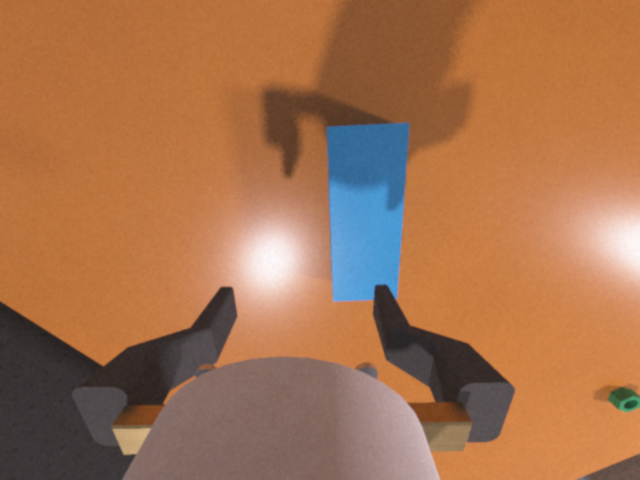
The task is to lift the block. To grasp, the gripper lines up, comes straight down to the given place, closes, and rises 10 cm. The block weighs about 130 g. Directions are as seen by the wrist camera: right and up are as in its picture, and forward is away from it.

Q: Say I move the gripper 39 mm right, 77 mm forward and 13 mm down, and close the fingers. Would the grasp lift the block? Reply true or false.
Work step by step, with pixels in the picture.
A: Open fingertips: [322, 295] and [406, 294]
Their height above the table: 20 mm
Way in: clear.
The fingers overlap it by 9 mm from their tips.
Width at the pads: 43 mm
Once gripped, the pads press on it head-on.
Weight: about 130 g
Center of mass: [363, 216], 54 mm horizontally from the middle of where it's gripped
The pads can hold that.
Answer: true

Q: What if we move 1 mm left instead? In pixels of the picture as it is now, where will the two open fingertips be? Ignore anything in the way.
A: [234, 302] and [372, 300]

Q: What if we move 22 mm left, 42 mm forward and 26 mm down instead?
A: [220, 331] and [322, 329]

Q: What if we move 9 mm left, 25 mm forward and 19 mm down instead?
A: [233, 326] and [347, 325]

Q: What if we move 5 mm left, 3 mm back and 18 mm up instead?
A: [222, 261] and [363, 259]

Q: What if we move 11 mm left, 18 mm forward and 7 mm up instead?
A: [224, 281] and [343, 279]

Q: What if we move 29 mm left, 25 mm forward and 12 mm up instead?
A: [195, 268] and [309, 267]

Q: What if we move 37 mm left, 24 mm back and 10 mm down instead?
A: [108, 345] and [279, 343]

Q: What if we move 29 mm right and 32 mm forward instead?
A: [306, 289] and [415, 288]
